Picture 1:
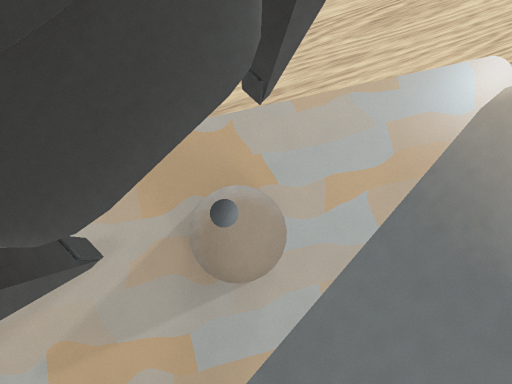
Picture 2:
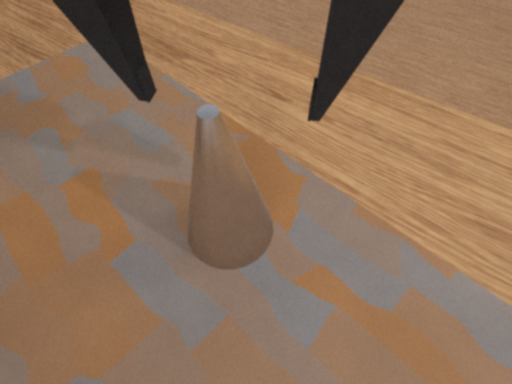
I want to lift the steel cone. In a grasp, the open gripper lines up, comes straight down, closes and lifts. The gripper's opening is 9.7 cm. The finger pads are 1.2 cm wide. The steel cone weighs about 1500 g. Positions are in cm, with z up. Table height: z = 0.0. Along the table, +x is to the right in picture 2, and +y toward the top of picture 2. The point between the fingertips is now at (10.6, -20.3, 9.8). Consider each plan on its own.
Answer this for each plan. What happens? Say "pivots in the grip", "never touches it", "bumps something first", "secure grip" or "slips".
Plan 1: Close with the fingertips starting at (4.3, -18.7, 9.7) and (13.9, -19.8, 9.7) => never touches it
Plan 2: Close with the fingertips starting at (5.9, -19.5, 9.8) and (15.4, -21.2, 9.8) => never touches it
